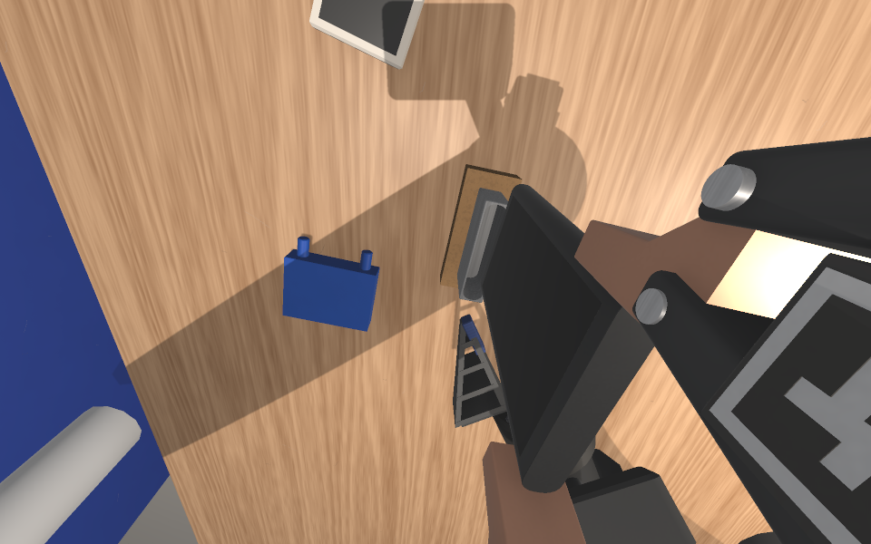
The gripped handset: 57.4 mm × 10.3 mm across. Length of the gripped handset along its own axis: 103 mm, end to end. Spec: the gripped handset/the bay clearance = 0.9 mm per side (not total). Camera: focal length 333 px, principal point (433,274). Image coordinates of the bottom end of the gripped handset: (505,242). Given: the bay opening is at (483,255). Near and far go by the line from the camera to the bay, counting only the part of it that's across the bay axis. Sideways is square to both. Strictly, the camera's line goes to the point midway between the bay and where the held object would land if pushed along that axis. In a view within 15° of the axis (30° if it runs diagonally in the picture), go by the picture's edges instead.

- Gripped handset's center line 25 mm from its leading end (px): (515,263)
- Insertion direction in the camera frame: [0.02, -0.44, 0.90]
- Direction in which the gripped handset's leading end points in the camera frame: [0.03, -0.44, 0.90]
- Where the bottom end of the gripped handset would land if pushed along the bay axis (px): (498,229)
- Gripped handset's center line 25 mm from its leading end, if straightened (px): (515,262)
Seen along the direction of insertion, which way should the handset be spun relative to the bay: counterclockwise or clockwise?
It should be spun counterclockwise.
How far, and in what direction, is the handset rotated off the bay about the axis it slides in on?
1.9 degrees clockwise
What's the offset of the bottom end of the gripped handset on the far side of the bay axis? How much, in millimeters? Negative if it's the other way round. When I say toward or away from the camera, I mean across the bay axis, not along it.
-11.6
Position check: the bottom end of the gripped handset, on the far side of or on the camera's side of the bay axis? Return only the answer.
Camera's side
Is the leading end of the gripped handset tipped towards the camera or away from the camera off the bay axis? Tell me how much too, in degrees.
0.1 degrees towards
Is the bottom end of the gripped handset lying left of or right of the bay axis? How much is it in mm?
12.8 mm right
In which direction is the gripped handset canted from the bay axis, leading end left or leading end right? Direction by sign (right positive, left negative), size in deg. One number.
0.3
